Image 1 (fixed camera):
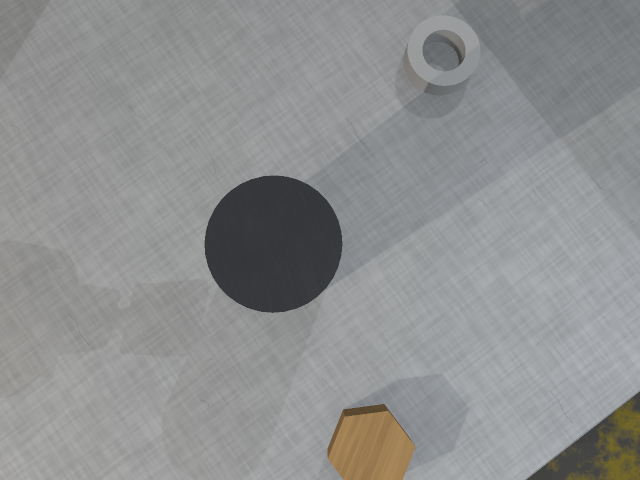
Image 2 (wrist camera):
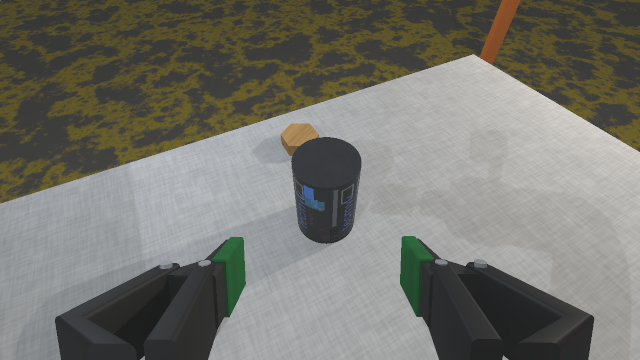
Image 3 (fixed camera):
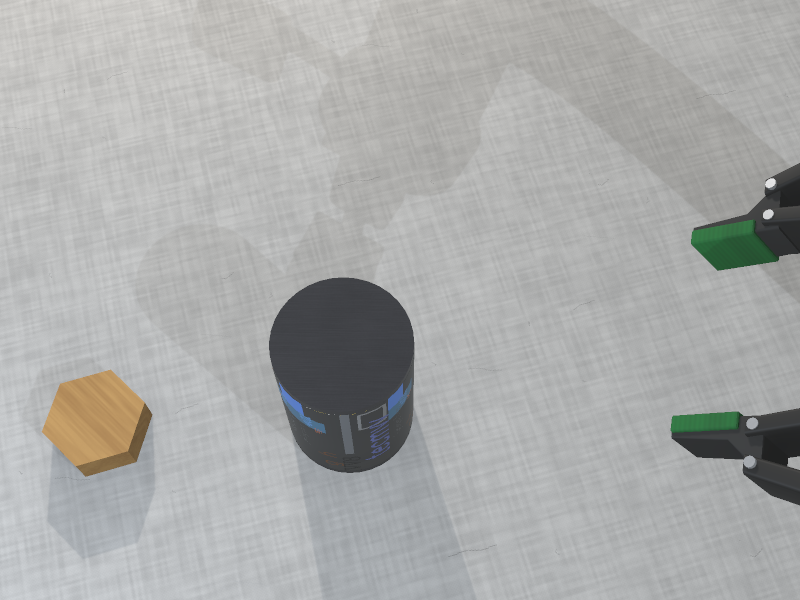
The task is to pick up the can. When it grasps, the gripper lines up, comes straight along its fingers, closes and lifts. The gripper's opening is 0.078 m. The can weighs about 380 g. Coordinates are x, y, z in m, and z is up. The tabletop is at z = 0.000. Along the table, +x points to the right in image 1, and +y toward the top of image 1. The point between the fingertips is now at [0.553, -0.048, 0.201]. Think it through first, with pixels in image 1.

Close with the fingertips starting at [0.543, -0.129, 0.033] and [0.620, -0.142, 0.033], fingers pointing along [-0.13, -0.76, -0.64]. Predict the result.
Open fingertips: [242, 144] and [352, 162]
Their height above the table: 0.033 m
Way in: clear.
Between the pads: nothing. They close 0.034 m short of it.
Answer: The fingers miss it, and close on air.
